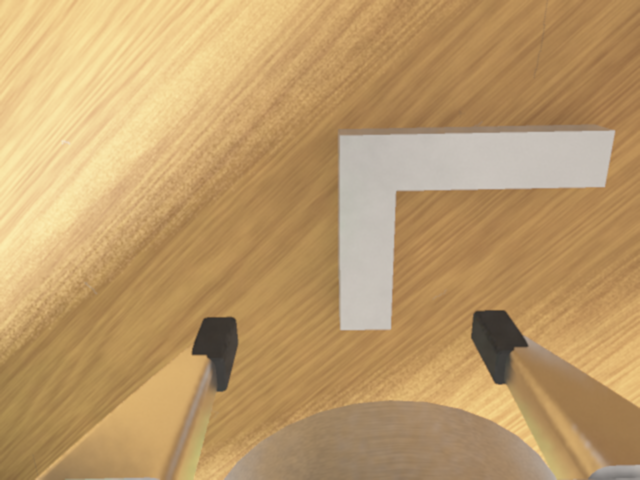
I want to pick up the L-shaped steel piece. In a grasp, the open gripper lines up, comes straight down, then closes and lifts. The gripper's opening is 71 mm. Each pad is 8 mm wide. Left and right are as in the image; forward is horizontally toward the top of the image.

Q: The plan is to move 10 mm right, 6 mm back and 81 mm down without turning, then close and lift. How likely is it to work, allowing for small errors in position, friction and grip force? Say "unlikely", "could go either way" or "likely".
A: could go either way
